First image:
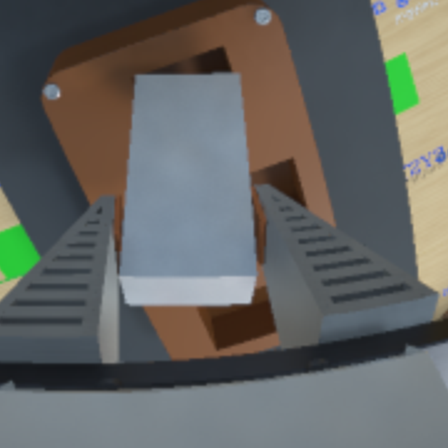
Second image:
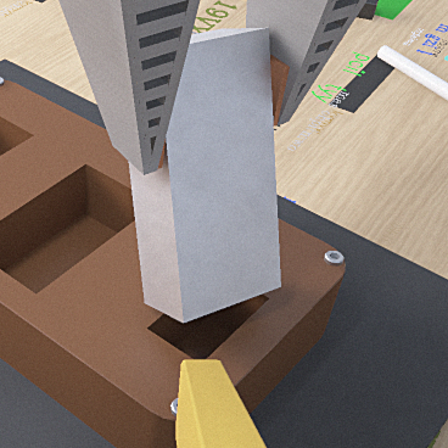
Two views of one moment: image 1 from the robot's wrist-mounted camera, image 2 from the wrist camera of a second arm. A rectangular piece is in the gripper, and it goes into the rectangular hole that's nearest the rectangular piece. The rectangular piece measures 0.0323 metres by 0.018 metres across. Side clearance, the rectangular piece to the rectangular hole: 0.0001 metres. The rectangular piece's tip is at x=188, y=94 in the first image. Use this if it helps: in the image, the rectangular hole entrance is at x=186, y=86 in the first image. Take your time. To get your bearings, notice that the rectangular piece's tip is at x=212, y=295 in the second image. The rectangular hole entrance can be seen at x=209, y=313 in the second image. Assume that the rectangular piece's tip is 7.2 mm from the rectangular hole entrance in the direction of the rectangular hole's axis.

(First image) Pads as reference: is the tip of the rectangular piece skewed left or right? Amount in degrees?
5° right
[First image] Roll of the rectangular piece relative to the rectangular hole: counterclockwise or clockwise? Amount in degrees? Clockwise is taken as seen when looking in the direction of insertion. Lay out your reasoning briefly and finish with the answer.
Across its tip, its midline runs from x=137, y=94 to x=238, y=93
Matched to the rectangular hole, that would run from x=141, y=104 to x=236, y=83
So it's rolled about 17° clockwise
So: 17° clockwise
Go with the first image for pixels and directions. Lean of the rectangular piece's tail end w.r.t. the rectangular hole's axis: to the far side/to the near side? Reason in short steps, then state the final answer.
Tip at x=188, y=94
50 mm back along its center line: x=188, y=231
If it were straight, that would be at x=205, y=171
The difference has a component of 64.9 px to the far side
At about 3.27 px/mm, that's 64.9 / 3.27 = 19.8 mm
Its tail end leans asin(19.8 / 50) = 23° that way, so its tip points to the near side
So: Far side
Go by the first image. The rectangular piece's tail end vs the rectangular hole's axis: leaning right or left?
Left
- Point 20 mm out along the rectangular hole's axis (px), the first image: x=191, y=109
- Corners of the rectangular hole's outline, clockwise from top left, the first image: x=130, y=78, x=223, y=45, x=240, y=93, x=149, y=125
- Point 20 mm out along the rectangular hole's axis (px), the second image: x=218, y=261
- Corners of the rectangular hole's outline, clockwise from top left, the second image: x=146, y=328, x=216, y=267, x=269, y=298, x=200, y=364
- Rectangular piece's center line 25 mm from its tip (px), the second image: x=205, y=207
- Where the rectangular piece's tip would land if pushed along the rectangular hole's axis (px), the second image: x=209, y=312
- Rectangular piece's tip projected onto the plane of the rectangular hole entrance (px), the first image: x=186, y=86
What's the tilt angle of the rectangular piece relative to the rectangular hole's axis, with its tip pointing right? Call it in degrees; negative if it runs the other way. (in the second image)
+14
